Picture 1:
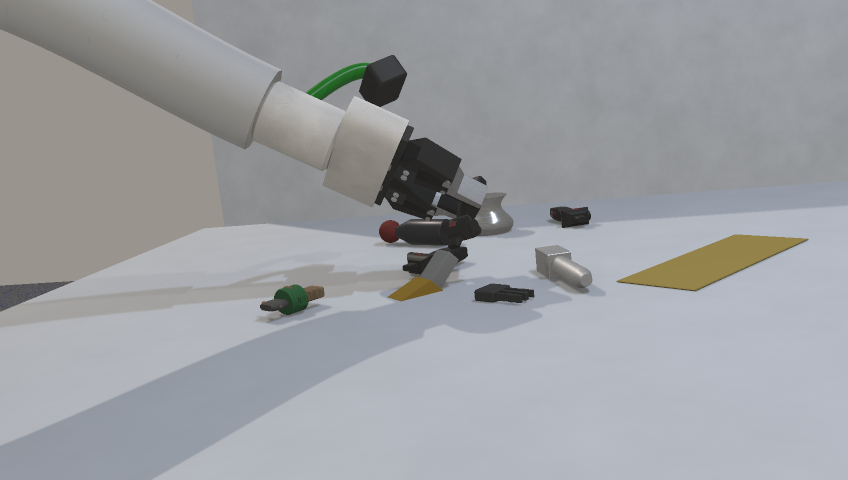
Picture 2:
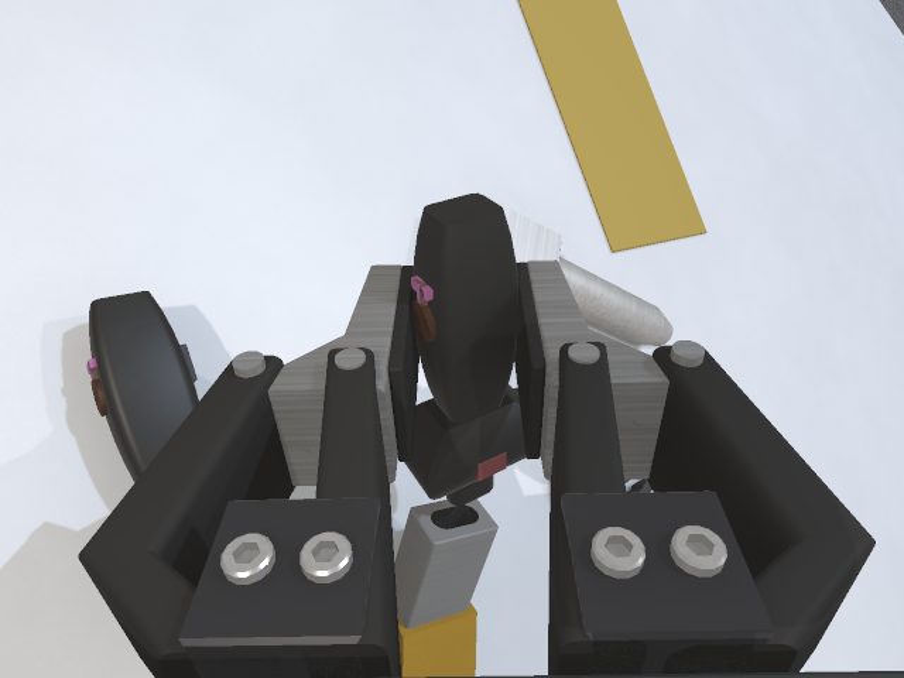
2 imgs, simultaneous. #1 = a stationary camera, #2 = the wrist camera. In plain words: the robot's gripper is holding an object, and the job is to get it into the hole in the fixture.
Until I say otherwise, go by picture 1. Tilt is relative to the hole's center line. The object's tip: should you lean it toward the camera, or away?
away
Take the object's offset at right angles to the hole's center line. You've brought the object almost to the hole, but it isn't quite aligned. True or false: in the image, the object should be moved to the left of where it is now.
True
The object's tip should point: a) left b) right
a
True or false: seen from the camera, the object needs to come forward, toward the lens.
False
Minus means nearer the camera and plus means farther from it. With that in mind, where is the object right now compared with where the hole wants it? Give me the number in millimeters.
-2 mm
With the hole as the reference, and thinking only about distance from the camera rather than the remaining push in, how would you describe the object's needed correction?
Further from the camera
